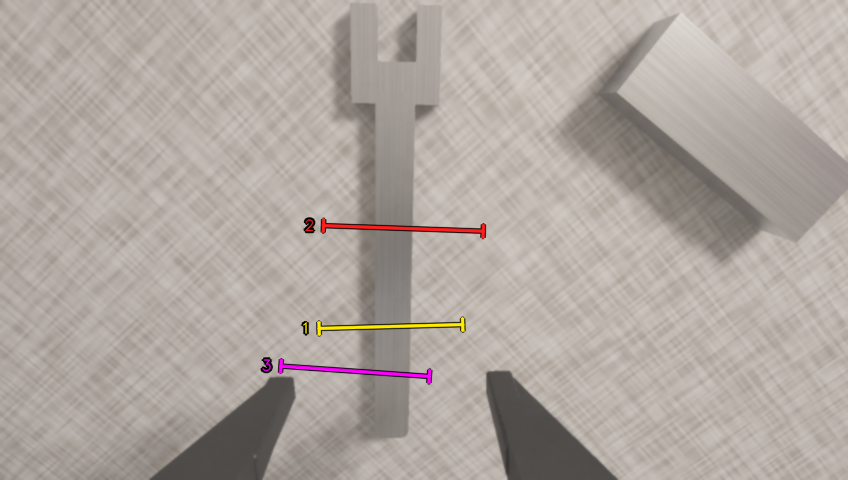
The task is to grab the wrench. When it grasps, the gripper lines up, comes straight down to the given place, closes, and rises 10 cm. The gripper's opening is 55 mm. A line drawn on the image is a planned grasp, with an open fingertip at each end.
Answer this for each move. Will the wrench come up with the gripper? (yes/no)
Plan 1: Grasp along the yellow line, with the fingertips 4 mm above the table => yes
